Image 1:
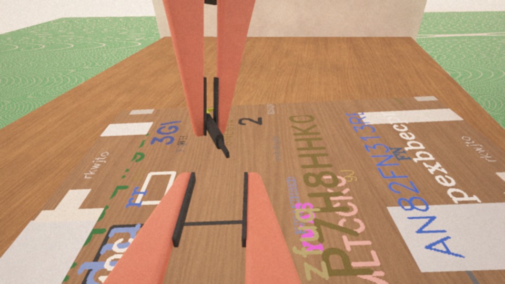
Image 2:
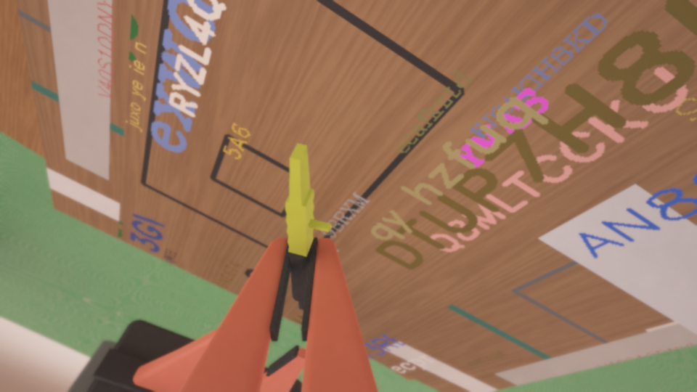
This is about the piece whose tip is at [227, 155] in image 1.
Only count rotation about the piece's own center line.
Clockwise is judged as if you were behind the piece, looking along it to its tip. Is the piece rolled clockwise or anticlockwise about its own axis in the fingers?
Clockwise

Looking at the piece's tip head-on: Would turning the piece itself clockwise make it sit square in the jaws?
Yes

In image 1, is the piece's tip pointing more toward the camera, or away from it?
Toward

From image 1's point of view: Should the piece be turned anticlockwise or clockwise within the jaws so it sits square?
Clockwise
